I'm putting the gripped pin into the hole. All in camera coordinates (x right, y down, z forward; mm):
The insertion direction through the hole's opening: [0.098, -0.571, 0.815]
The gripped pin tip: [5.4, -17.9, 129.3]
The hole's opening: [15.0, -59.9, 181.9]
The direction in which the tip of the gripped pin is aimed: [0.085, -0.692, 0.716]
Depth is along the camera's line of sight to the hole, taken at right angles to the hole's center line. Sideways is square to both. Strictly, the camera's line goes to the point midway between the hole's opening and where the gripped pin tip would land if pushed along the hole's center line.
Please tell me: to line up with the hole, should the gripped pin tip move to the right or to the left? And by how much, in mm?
Right, 3 mm

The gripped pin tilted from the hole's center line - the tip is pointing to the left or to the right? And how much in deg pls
Left, 1°

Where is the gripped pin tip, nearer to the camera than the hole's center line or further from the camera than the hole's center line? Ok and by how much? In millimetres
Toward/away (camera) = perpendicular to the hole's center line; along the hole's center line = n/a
Further, 4 mm

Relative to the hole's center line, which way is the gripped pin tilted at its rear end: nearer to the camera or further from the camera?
Further
